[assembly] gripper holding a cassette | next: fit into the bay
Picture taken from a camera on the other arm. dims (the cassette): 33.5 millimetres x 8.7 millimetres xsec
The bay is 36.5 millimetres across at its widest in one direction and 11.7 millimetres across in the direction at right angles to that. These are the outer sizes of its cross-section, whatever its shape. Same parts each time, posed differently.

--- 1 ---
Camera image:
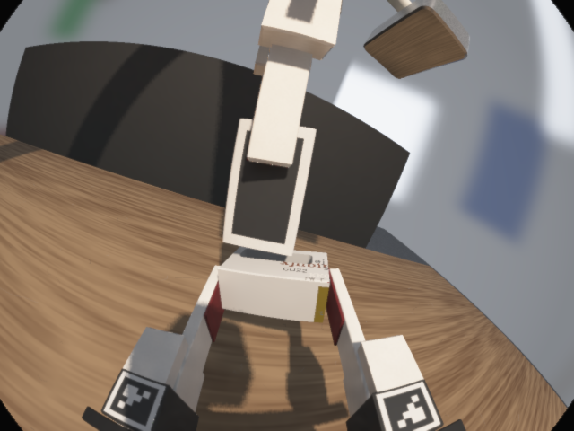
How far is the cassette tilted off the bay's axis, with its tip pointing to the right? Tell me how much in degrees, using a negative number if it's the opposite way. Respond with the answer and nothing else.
-7
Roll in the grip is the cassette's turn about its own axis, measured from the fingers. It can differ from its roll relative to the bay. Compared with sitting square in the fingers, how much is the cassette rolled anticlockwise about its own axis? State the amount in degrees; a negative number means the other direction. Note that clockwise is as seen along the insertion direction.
-16
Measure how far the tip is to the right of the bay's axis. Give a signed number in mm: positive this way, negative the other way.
-9.1
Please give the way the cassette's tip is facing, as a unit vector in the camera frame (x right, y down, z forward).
[-0.18, 0.96, 0.21]

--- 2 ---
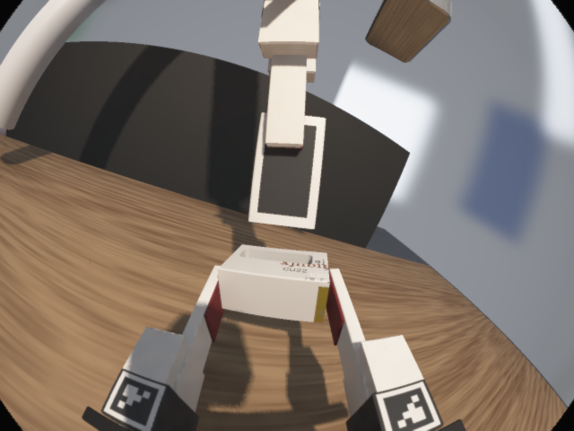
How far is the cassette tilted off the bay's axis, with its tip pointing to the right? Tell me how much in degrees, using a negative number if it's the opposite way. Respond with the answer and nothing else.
-4
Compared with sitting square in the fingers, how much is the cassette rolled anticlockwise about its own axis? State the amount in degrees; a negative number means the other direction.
0
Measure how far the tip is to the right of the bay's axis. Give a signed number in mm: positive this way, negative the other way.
2.0
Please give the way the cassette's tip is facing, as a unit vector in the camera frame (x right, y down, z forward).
[-0.11, 0.99, 0.09]

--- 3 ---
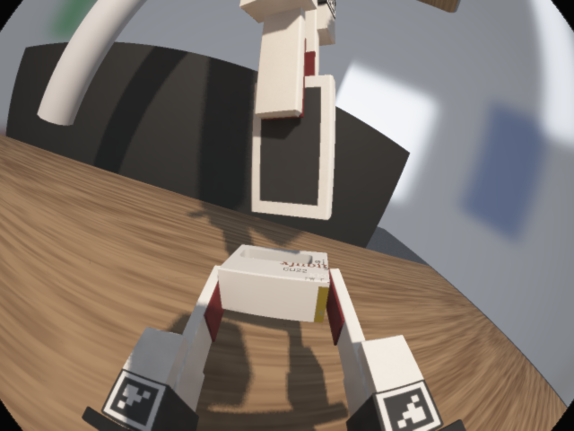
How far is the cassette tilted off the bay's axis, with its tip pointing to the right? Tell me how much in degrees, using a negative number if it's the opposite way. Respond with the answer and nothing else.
1
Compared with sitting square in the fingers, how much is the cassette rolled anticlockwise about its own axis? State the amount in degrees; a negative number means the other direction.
5
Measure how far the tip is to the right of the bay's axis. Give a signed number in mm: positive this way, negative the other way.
5.5
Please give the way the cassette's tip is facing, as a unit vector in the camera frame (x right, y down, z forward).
[-0.03, 0.97, 0.22]

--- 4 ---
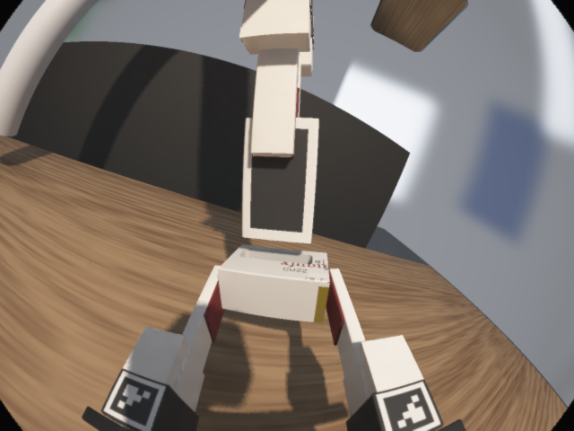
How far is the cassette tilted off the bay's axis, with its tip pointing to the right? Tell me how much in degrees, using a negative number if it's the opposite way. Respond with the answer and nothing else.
0
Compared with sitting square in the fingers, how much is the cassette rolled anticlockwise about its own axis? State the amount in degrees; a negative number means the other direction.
0
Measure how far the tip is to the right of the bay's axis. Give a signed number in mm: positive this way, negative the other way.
0.0
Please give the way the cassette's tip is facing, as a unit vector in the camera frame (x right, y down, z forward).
[-0.05, 0.98, 0.22]

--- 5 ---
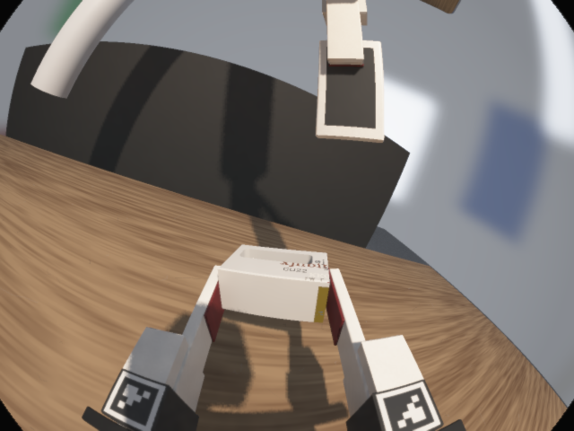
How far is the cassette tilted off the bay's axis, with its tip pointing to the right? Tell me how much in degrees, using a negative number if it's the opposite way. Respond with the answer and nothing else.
-1
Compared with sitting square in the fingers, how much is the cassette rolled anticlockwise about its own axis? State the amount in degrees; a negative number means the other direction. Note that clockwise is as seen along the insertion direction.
0
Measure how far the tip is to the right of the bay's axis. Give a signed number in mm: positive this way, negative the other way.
32.4
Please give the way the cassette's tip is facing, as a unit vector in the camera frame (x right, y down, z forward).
[-0.06, 0.98, 0.20]

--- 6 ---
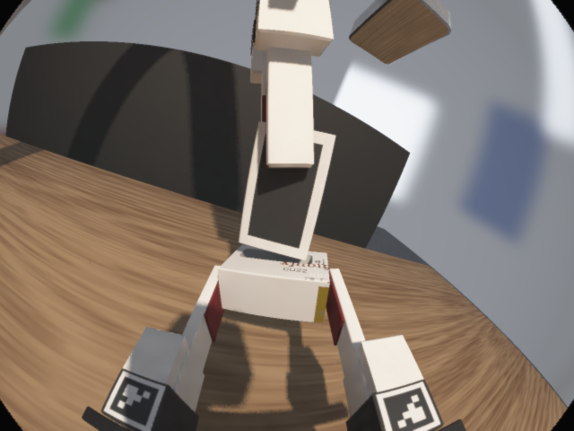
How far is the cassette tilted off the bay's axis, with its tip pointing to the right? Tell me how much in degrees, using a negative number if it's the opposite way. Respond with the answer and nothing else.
-9
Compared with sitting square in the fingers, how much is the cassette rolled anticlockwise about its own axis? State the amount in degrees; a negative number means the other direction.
-21
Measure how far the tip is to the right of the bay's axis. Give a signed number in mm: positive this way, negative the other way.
-1.7
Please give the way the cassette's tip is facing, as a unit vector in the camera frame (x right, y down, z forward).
[-0.20, 0.94, 0.27]

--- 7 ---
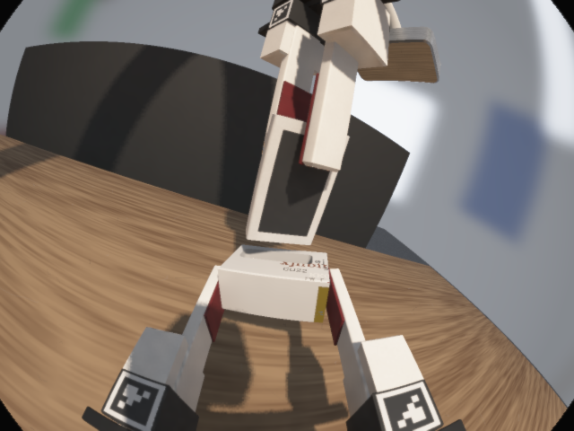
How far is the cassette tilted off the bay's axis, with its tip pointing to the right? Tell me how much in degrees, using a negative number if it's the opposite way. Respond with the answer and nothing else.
-12
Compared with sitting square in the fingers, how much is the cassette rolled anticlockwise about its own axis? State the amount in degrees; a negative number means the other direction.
-26
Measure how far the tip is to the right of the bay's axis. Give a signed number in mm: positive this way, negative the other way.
0.9
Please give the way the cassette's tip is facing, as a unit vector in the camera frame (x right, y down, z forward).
[-0.26, 0.87, 0.43]

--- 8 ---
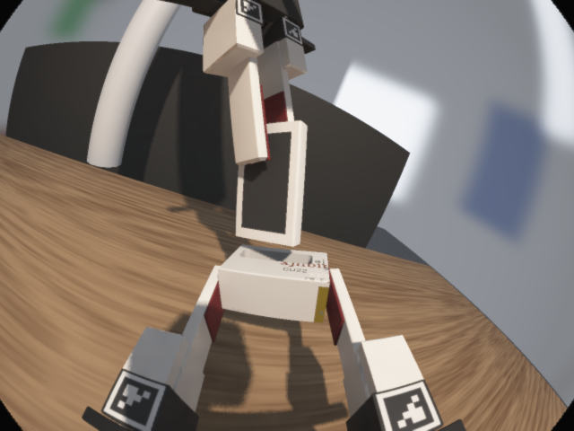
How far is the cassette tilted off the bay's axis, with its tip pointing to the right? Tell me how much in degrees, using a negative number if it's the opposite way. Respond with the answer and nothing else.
-1
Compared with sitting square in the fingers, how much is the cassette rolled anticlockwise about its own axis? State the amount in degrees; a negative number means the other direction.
15
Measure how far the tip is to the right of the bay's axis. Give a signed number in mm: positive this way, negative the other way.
-5.3
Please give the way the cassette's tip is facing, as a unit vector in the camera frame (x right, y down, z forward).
[-0.06, 0.99, 0.11]
